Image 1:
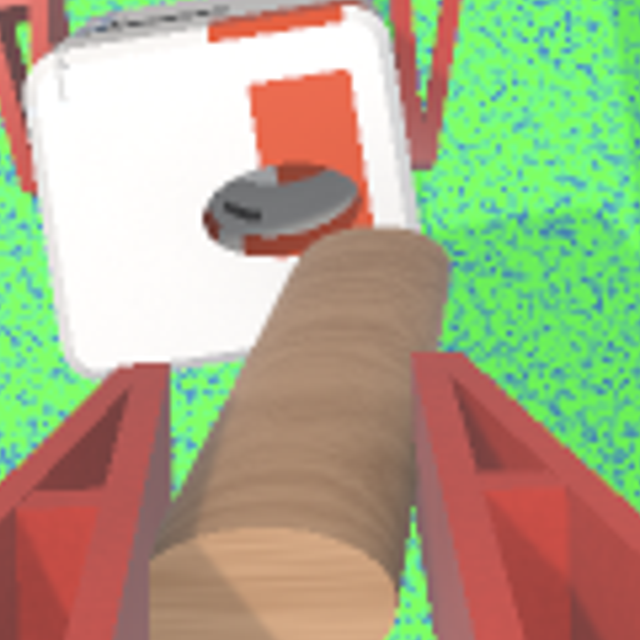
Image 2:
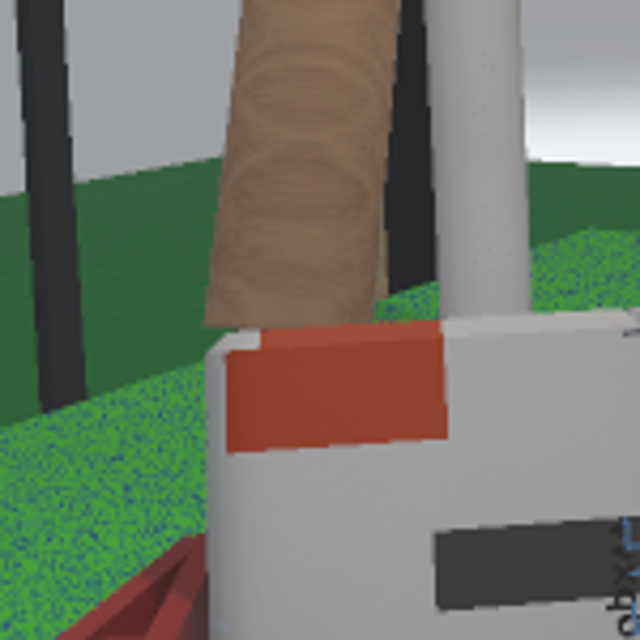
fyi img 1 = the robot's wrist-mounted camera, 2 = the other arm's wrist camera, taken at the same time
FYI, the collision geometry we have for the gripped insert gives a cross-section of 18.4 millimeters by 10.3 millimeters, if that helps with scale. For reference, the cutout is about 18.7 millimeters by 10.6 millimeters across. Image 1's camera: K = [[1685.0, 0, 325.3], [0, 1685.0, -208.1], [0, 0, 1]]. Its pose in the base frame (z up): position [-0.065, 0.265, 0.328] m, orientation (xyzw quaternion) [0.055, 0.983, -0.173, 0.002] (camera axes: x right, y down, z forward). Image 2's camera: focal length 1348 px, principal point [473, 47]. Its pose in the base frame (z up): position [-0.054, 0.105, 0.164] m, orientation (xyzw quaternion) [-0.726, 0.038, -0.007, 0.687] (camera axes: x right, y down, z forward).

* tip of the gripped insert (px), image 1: [372, 270]
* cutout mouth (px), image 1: [282, 209]
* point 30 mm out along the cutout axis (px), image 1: [279, 275]
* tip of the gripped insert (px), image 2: [287, 332]
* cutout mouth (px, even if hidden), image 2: [374, 335]
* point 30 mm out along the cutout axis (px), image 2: [362, 56]
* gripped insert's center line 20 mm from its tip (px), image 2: [305, 152]
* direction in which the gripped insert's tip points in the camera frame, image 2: [-0.07, 0.96, -0.26]
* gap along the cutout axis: 1.4 mm
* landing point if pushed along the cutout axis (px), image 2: [287, 345]
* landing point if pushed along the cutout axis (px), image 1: [371, 267]
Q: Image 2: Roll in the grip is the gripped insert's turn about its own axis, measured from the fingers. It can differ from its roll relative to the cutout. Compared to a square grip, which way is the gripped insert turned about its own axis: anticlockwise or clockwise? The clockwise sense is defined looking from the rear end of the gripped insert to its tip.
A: anticlockwise
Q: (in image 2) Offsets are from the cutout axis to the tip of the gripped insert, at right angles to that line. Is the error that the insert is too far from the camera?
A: Yes
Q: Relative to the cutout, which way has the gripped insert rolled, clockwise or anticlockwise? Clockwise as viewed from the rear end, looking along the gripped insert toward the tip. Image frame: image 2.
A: clockwise
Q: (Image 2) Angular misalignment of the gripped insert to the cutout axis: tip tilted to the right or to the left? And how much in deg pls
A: left, 8 degrees
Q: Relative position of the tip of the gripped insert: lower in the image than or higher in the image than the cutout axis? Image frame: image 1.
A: lower
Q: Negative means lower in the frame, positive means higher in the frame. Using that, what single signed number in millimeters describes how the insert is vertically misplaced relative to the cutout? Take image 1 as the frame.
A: -6.7 mm
